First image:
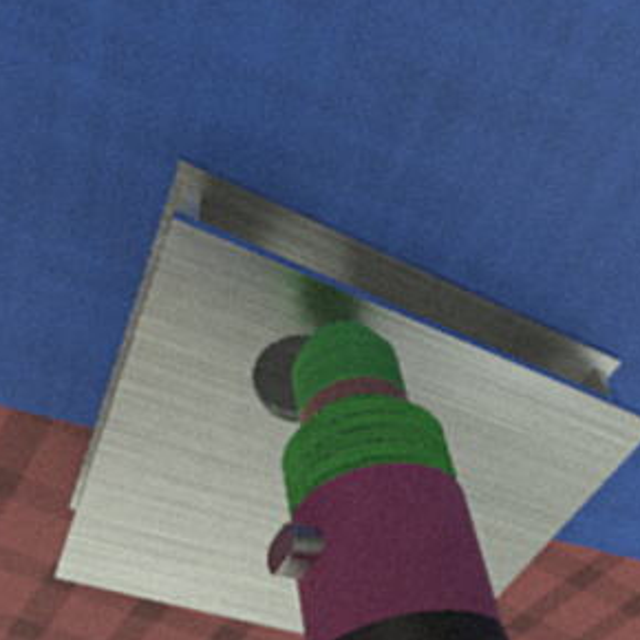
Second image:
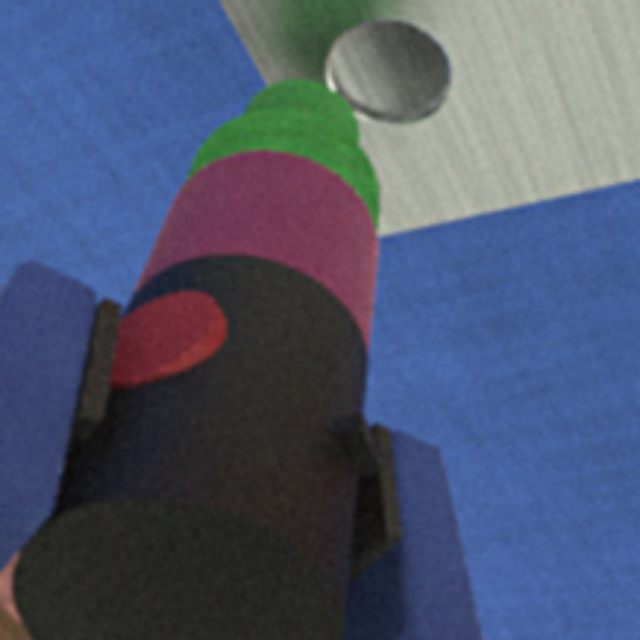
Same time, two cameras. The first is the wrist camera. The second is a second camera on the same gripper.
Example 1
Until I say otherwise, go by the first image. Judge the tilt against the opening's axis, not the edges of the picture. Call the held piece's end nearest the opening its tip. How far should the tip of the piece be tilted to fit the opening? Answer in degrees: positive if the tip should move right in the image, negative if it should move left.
+3°

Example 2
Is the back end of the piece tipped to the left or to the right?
right

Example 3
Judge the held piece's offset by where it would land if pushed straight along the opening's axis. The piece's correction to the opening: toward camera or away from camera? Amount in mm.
Away from camera, 10.6 mm.

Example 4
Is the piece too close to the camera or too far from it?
Too close

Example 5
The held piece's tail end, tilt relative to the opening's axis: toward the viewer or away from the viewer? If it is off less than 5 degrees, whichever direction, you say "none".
away

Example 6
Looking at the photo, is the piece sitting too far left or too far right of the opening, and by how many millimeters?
Too far right, 7.6 mm

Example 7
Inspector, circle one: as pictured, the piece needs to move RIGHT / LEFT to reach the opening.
Left
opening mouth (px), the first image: (302, 380)
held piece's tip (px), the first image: (340, 351)
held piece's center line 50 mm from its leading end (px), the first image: (395, 598)
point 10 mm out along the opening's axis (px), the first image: (305, 411)
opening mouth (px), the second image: (388, 75)
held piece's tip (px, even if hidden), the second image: (303, 121)
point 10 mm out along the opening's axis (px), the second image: (380, 113)
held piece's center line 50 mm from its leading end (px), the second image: (255, 308)
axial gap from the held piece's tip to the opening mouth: 8.2 mm
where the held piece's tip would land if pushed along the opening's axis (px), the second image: (312, 91)
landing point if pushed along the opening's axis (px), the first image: (337, 326)

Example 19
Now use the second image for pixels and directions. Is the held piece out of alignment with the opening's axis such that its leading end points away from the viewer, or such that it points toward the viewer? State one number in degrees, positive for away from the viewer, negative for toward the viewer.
12

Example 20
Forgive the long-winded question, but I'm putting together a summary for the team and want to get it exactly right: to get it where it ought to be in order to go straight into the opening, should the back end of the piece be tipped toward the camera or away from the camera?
Away
